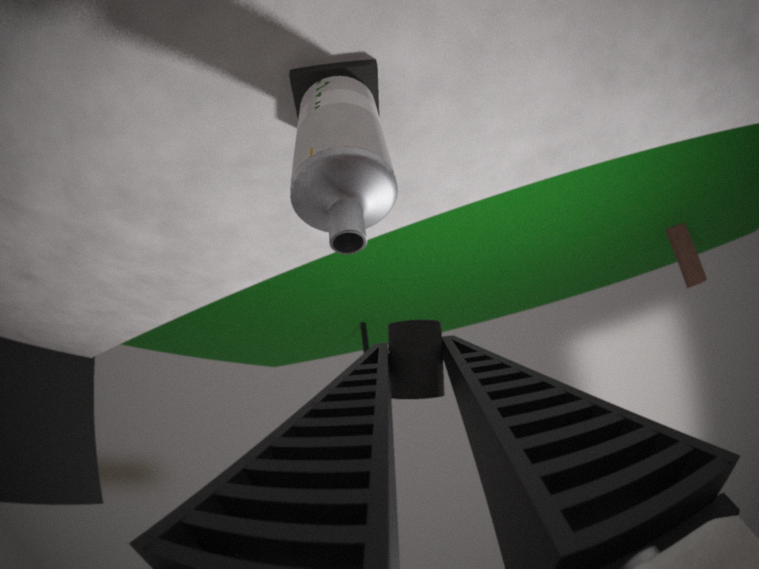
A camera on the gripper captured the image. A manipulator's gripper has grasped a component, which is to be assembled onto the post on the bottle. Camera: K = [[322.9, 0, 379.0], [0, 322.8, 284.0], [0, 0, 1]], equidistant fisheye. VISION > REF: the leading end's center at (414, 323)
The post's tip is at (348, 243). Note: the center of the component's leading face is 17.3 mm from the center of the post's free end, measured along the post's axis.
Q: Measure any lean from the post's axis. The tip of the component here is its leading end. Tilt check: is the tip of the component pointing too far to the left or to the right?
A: right
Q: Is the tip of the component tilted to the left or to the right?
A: The tip is tilted to the right.
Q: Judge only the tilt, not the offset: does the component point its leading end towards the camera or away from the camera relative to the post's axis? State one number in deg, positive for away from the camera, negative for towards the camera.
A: -17
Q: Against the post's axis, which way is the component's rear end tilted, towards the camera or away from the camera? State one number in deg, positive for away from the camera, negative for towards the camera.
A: +17
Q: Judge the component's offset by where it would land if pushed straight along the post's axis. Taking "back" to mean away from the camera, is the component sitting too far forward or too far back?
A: too far back
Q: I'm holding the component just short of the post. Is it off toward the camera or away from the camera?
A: It's off away from the camera.
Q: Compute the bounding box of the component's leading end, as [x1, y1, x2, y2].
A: [388, 319, 440, 327]
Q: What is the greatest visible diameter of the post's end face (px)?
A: 38
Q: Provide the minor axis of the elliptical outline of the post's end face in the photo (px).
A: 24
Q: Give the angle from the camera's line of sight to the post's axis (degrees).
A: 50
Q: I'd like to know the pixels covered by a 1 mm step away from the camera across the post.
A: 2.1
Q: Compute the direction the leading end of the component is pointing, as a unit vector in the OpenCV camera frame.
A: [-0.03, -0.97, 0.26]
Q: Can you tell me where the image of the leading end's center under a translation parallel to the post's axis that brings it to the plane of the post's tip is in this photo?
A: (405, 281)
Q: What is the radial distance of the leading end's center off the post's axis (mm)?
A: 31.9
